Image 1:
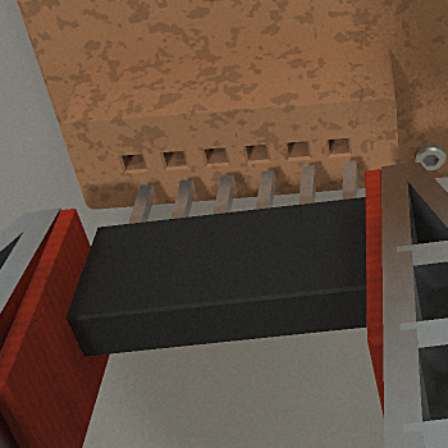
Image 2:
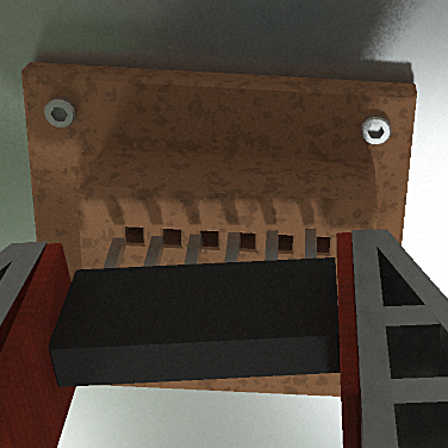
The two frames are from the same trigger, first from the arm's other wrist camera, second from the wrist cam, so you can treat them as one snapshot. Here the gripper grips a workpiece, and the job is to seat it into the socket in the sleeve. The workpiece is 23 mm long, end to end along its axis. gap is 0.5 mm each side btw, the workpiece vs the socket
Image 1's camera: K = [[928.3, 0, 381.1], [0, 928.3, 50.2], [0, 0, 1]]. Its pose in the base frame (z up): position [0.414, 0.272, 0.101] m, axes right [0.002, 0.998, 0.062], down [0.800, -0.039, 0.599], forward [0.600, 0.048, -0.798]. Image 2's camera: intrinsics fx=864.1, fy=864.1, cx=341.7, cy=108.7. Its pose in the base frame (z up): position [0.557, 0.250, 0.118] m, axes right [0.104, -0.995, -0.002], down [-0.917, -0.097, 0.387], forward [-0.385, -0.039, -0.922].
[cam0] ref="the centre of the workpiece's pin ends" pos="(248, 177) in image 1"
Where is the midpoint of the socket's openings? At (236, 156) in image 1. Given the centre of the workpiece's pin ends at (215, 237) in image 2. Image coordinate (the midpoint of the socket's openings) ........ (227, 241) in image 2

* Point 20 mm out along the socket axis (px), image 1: (224, 285)
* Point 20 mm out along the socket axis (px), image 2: (205, 332)
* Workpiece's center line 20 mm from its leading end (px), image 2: (199, 343)
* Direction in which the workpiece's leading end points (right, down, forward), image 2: [-0.04, -0.46, 0.89]
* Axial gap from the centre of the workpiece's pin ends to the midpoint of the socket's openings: 2.2 mm
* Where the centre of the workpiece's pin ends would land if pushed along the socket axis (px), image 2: (217, 229)
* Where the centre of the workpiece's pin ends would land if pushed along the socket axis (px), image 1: (249, 165)
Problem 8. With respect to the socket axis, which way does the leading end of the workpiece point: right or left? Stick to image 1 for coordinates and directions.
Right
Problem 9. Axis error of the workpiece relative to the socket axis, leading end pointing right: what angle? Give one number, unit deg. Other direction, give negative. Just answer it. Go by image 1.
3.6
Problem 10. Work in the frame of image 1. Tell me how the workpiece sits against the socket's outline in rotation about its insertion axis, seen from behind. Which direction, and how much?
Counterclockwise, 5.1 degrees
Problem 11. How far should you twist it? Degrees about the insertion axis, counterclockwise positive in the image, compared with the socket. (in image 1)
-5.1
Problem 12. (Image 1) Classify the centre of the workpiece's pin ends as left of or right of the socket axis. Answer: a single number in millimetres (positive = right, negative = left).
1.7
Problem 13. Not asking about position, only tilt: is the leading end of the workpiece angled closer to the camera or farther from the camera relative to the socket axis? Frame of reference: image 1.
Farther
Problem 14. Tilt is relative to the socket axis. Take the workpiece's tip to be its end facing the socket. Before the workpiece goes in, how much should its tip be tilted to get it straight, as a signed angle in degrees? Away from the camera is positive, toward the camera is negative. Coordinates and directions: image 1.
-3.9°
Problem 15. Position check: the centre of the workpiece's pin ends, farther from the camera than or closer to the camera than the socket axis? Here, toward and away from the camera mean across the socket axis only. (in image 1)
Farther
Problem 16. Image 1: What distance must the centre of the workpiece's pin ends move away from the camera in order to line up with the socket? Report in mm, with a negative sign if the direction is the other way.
-1.4
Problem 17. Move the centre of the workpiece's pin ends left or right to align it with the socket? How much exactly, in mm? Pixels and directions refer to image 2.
Right, 1.7 mm
